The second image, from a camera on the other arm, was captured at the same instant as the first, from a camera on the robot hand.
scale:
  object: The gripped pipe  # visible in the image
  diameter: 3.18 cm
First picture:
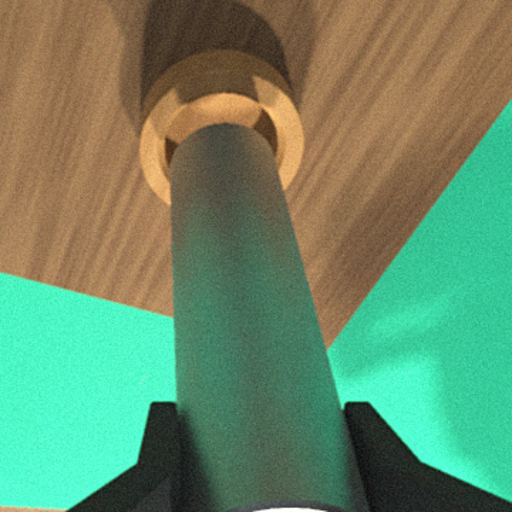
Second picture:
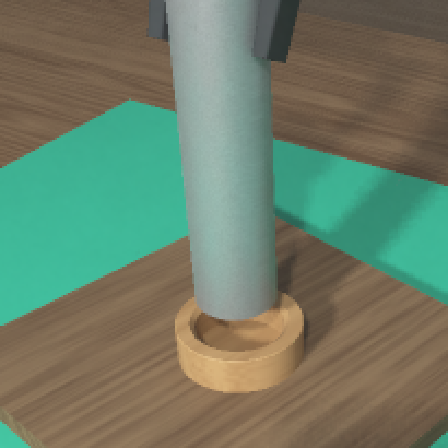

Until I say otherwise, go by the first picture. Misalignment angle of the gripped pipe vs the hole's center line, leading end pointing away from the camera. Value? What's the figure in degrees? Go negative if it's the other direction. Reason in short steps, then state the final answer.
If it were straight, the gripped pipe would be seen about 31° from end-on
It's seen about 30° from end-on
Its tail end leans 31 - 30 = 1° nearer to the camera, so its leading end points further from the camera
So: 1

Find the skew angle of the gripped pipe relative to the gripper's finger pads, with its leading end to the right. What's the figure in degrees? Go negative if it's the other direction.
0
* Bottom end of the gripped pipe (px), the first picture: (222, 171)
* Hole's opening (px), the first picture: (221, 150)
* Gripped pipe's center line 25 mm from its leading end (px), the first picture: (229, 217)
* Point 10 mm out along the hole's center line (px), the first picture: (223, 167)
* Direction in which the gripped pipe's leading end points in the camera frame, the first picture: [0.00, -0.65, 0.76]
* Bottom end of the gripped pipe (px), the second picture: (236, 295)
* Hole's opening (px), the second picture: (239, 320)
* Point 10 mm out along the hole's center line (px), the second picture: (238, 299)
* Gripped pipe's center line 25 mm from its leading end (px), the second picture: (232, 241)
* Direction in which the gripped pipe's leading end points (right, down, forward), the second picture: [-0.04, 0.78, 0.62]
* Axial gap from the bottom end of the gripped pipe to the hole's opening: 12.1 mm
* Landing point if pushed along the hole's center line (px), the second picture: (238, 320)
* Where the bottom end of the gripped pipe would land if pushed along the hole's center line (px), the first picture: (219, 151)
